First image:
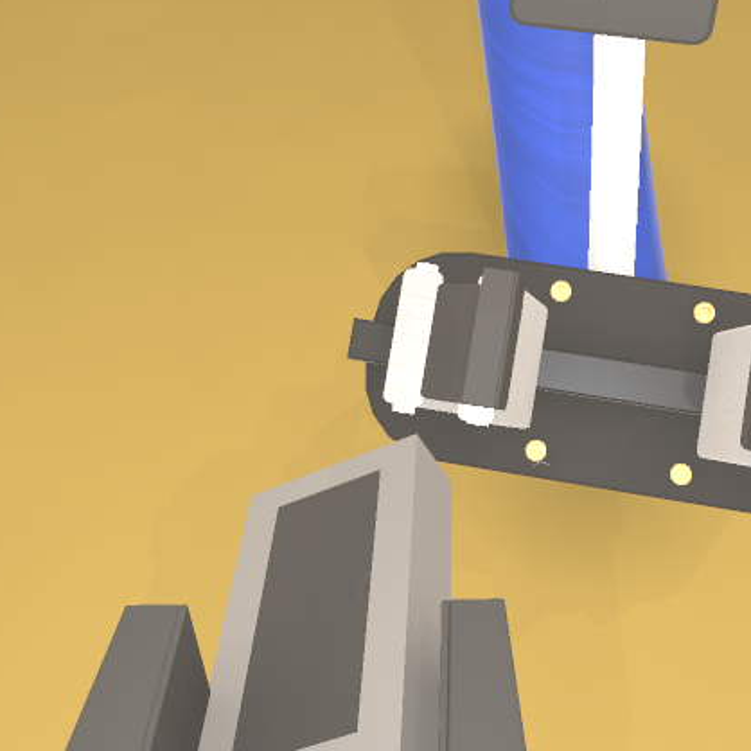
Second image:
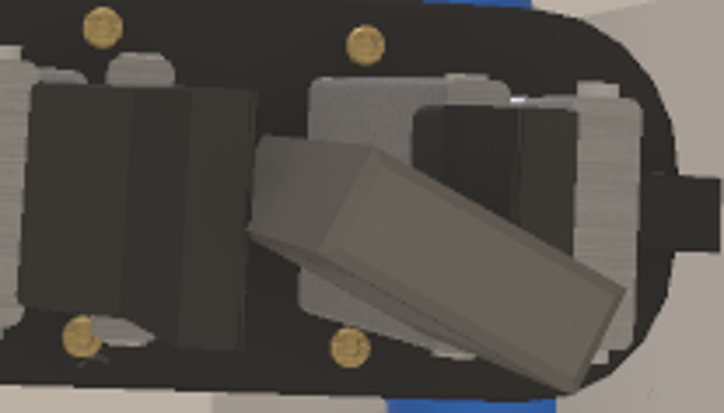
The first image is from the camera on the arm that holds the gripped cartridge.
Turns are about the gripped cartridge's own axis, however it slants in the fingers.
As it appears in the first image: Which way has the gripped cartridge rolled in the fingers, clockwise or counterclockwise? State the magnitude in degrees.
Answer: 25 deg counterclockwise
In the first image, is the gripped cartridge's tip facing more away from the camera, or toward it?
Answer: away
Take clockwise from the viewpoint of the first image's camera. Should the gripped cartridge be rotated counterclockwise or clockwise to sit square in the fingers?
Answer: clockwise
